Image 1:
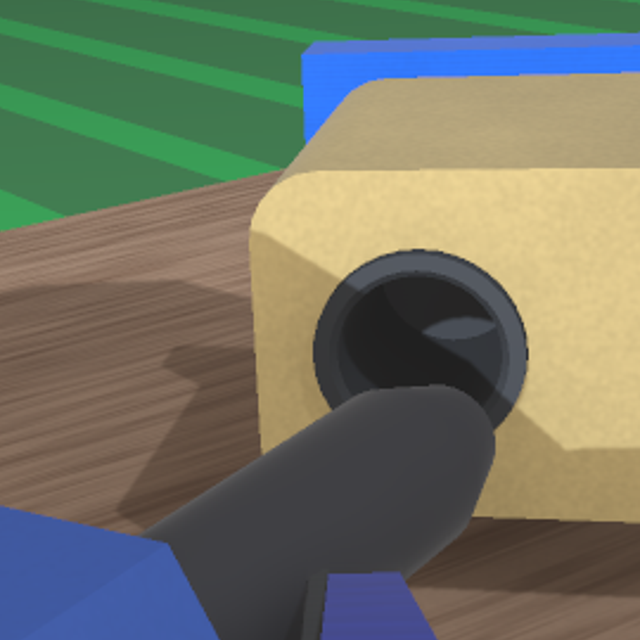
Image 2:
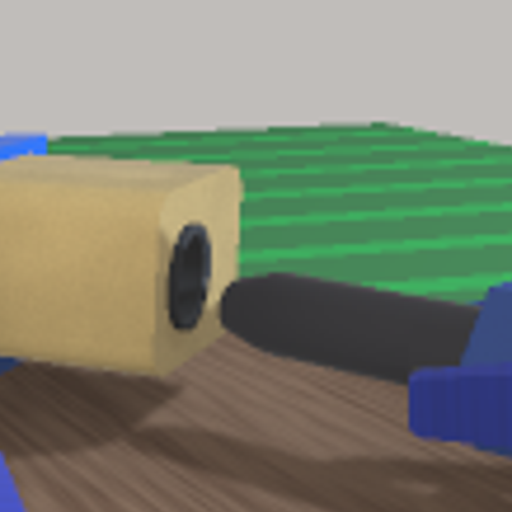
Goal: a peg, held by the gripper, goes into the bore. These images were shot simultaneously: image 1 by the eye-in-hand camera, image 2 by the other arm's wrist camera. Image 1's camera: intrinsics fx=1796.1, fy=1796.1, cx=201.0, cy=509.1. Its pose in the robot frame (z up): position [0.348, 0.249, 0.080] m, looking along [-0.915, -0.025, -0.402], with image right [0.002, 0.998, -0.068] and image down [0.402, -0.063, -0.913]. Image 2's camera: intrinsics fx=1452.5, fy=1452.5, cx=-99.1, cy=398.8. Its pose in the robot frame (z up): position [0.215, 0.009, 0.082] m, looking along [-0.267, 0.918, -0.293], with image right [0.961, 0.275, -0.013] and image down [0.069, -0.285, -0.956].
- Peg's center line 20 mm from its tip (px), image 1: (329, 522)
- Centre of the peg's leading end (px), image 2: (235, 304)
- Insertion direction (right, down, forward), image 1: [0.24, -0.41, 0.88]
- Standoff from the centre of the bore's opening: 6.8 mm
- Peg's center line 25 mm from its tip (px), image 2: (358, 329)
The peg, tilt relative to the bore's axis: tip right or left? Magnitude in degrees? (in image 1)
Right, 19°
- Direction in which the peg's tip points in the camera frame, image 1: [0.56, -0.36, 0.74]
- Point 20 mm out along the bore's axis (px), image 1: (385, 441)
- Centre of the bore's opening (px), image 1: (418, 358)
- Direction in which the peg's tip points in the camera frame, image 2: [-0.64, -0.21, 0.74]
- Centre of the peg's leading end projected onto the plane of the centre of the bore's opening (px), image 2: (198, 300)
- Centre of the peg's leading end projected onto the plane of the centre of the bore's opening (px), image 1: (454, 409)
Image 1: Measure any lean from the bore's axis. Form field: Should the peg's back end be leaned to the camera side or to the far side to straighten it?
The back end should be leaned 7° to the camera side.
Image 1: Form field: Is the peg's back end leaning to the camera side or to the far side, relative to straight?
The back end leans 7° to the far side.
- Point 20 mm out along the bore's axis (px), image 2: (306, 289)
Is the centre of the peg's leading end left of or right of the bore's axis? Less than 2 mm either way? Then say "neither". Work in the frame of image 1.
Right
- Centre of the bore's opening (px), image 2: (193, 278)
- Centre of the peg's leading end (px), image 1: (446, 437)
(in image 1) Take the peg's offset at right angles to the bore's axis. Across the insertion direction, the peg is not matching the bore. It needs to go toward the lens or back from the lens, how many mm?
Toward the lens, 3.5 mm.
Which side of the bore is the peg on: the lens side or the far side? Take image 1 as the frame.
the far side
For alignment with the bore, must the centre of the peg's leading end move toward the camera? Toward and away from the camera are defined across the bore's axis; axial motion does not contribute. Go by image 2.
Yes
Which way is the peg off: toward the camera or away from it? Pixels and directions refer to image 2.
Away from the camera, 4.2 mm.
